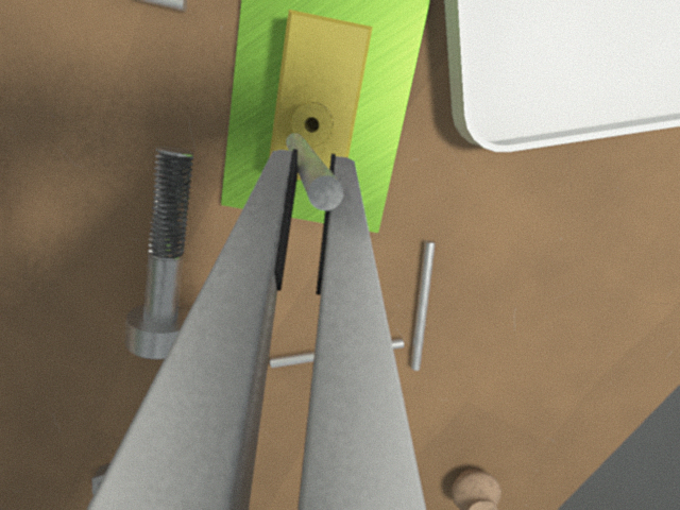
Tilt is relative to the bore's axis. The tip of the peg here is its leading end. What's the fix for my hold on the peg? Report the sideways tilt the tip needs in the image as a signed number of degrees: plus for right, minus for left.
9°
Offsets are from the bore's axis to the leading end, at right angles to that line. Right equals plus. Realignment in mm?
2.6 mm
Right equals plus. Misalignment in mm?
-2.6 mm
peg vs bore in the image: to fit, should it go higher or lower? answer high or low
high
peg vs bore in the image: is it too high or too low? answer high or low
low
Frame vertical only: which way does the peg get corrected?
Toward the top
